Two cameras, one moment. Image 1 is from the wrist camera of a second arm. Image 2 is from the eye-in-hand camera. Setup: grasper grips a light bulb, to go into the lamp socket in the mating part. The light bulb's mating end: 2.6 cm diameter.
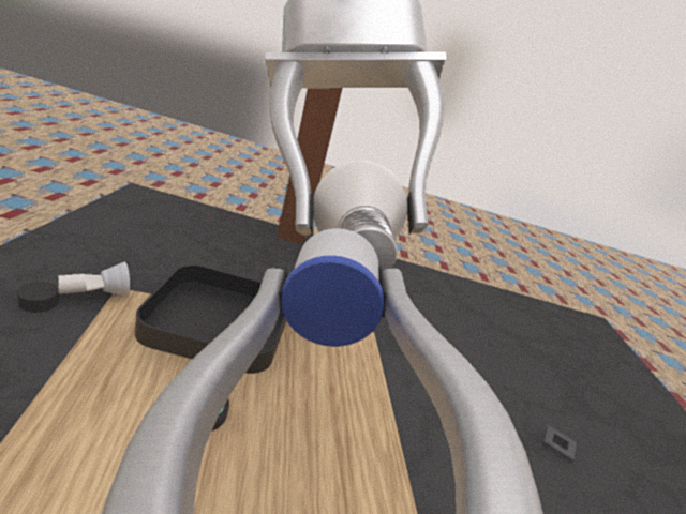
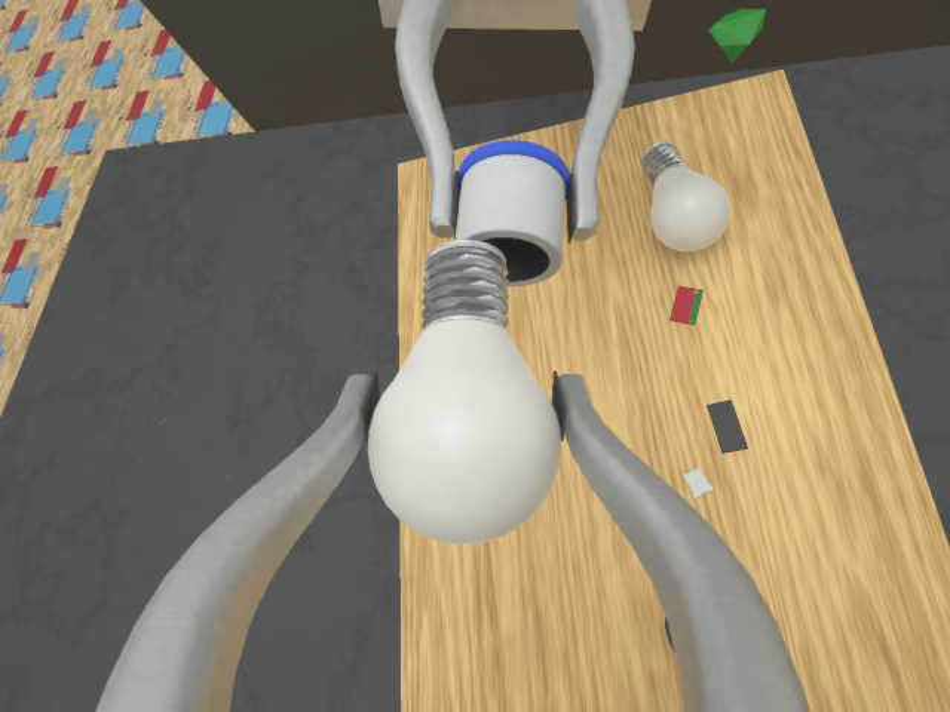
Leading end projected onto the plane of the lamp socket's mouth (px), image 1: (368, 258)
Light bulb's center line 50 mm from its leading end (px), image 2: (465, 418)
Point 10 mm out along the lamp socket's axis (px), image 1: (339, 254)
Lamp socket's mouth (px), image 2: (507, 260)
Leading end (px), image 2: (465, 260)
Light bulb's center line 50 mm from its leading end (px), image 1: (360, 213)
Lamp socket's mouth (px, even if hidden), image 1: (338, 265)
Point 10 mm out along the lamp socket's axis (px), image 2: (505, 288)
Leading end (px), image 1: (368, 254)

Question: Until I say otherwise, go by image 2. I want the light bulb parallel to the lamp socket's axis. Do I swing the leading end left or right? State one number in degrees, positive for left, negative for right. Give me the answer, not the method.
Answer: -5
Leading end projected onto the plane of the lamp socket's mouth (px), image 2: (466, 251)
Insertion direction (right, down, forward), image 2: [0.09, -0.93, 0.37]

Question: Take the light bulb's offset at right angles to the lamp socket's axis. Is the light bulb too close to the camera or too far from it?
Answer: Too close

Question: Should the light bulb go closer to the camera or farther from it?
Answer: Farther

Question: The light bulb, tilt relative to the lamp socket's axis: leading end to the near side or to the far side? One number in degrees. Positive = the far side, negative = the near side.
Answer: 0
